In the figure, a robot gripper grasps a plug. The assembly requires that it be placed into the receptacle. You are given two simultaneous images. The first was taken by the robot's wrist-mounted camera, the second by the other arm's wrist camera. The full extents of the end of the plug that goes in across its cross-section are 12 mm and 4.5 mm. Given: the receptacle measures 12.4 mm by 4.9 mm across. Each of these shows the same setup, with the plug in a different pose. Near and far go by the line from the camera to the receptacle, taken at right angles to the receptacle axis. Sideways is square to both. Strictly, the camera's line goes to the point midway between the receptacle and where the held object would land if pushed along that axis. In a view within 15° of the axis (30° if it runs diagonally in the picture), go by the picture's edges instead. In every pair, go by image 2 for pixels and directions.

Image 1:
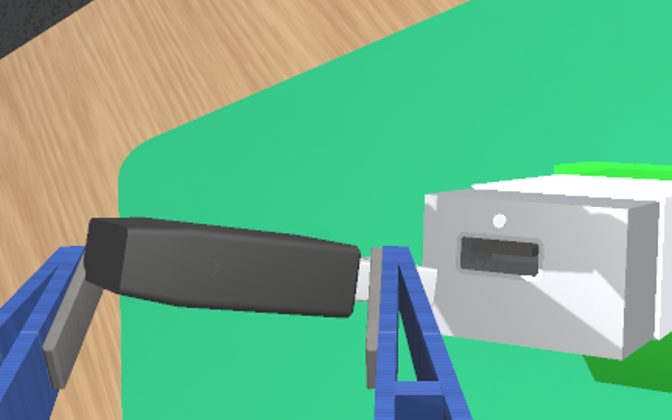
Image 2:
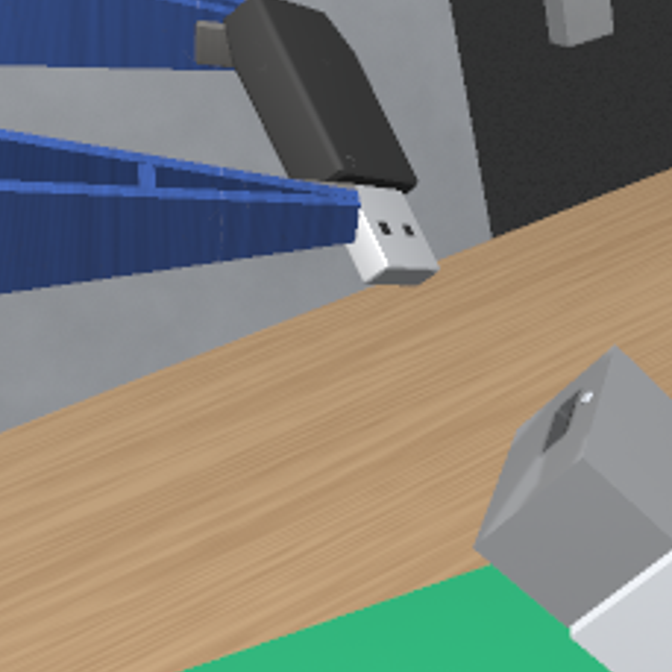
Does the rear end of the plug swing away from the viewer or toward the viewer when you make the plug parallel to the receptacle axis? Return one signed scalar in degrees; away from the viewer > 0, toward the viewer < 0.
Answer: -24
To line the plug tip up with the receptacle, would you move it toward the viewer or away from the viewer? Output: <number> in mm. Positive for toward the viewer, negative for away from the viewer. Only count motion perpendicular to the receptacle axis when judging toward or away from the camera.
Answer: -0.1
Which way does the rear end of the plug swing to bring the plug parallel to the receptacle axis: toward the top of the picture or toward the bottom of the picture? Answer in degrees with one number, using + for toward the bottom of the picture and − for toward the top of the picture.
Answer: 21
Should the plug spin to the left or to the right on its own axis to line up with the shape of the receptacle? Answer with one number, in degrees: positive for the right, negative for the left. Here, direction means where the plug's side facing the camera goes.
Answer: 0
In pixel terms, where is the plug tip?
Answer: [403, 277]

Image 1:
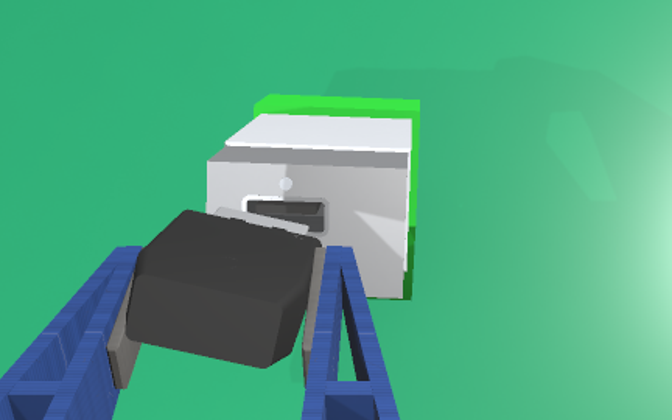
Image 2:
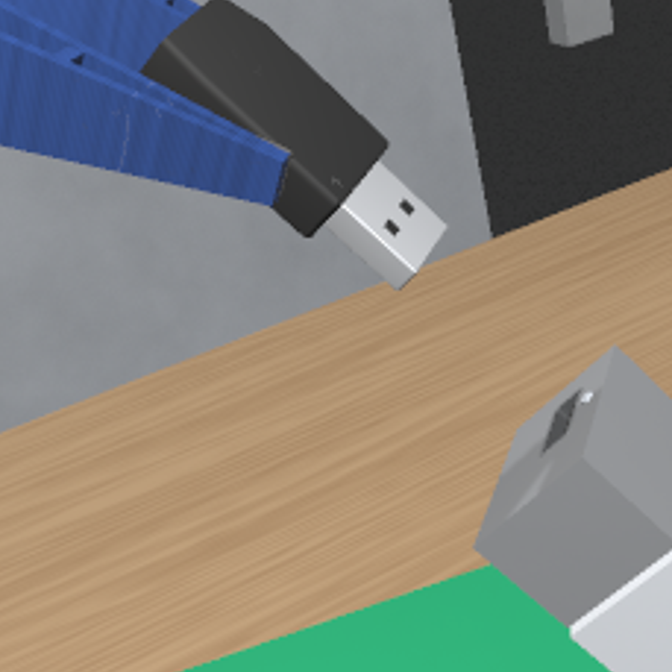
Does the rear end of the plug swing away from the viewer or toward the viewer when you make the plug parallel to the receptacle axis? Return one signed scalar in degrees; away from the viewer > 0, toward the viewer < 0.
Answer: 0
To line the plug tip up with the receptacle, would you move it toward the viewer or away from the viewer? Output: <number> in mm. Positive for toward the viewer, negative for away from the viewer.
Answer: -1.9
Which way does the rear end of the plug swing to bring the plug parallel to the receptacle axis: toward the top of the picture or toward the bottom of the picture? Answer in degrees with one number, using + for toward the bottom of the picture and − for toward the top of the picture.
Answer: 0
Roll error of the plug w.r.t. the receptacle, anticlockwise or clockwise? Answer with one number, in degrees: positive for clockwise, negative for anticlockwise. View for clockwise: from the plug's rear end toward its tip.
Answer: 11
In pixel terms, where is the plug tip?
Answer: [423, 259]
